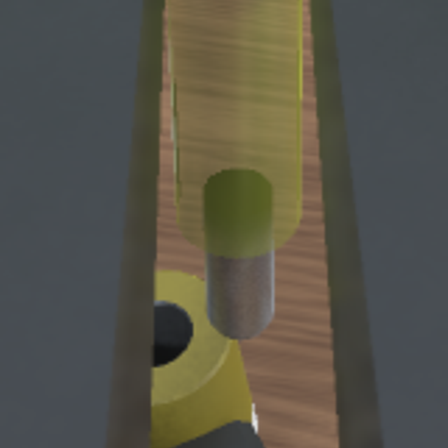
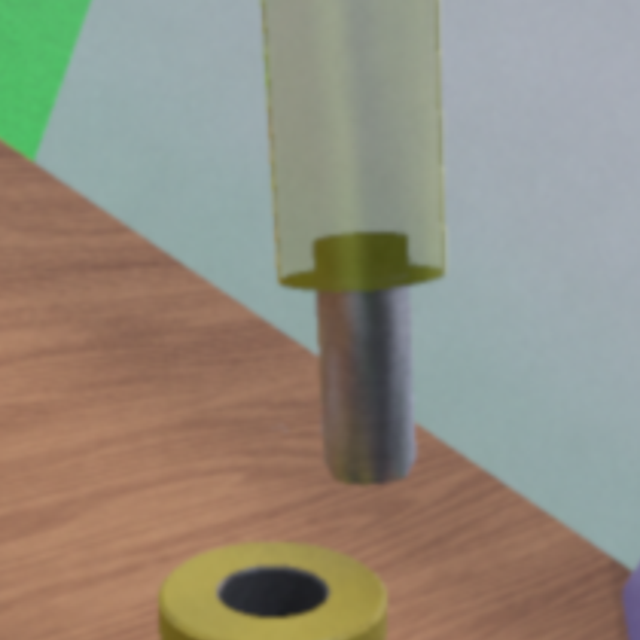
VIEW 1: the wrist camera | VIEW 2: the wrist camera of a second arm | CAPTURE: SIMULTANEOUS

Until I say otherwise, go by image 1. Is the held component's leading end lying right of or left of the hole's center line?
Right
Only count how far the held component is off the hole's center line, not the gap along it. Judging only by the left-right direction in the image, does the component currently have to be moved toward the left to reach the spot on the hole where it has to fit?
Yes
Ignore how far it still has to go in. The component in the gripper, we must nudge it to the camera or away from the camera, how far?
Away from the camera, 6.1 mm.
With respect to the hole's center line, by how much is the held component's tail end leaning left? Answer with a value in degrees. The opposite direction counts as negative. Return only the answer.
-9
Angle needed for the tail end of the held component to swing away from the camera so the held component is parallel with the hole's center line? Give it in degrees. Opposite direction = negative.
-6
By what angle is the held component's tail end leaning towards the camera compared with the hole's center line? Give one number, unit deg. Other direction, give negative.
-6
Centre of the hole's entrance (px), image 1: [154, 333]
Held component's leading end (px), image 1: [240, 319]
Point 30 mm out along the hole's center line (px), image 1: [106, 167]
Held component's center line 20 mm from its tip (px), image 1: [237, 186]
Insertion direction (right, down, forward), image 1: [0.14, 0.78, 0.61]
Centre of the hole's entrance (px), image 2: [273, 591]
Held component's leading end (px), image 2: [370, 475]
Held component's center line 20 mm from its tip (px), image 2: [359, 228]
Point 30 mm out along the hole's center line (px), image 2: [274, 224]
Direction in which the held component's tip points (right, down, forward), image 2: [0.06, 0.93, 0.37]
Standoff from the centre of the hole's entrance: 6.4 mm
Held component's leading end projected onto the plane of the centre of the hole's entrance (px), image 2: [367, 544]
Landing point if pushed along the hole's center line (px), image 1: [248, 352]
